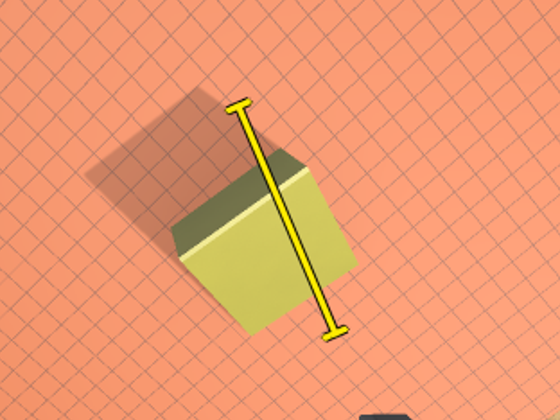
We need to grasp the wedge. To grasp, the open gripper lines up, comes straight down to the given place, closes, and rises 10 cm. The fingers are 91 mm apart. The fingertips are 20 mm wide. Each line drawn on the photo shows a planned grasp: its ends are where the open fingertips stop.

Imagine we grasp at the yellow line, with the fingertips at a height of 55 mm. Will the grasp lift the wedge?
No
